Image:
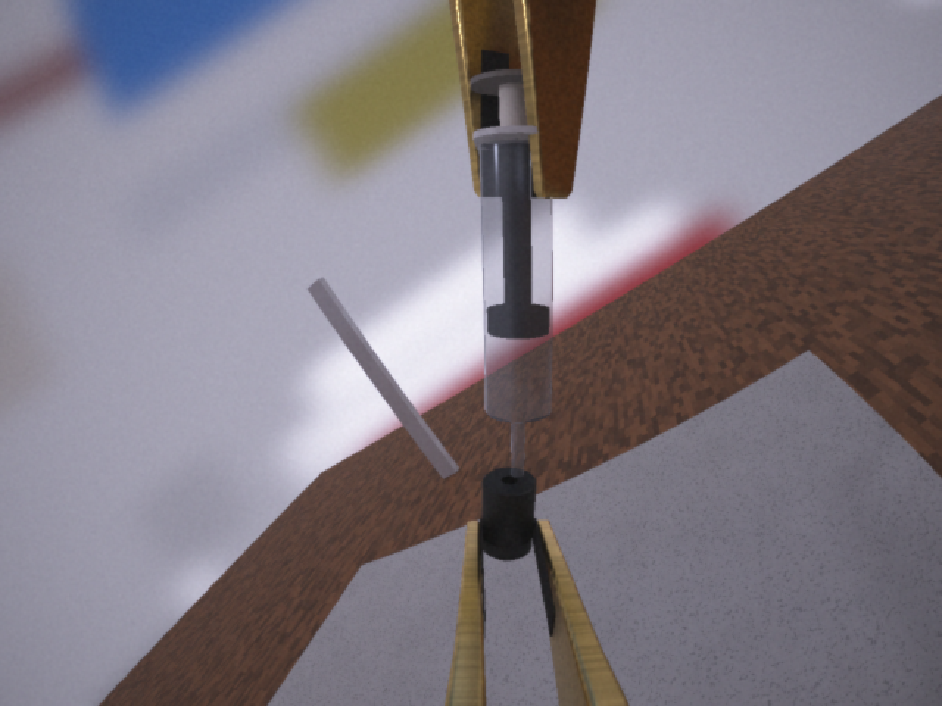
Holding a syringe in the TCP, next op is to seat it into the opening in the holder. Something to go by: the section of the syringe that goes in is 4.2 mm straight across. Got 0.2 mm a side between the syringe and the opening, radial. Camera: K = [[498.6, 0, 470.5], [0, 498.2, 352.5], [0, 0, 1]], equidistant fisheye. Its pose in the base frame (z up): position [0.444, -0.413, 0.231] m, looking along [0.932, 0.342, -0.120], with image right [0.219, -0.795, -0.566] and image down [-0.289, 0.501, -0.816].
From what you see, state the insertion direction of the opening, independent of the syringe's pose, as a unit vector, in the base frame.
[0.00, 0.58, -0.81]
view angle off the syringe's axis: 60.8 degrees
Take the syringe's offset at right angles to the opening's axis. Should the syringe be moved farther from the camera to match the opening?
No
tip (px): (517, 474)
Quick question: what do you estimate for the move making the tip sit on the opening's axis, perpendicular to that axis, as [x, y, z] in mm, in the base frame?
[-1.9, 1.6, 1.1]
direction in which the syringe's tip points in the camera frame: [0.03, 0.97, 0.26]
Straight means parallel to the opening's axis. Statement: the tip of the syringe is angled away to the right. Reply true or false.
true
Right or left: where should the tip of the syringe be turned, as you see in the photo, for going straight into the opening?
left
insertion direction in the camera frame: [0.00, 0.96, 0.30]
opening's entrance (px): (509, 480)
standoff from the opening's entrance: 0.9 mm
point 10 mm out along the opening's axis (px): (510, 448)
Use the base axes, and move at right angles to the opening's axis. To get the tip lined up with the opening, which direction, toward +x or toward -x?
-x
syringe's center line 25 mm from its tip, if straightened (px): (521, 391)
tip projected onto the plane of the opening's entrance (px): (517, 477)
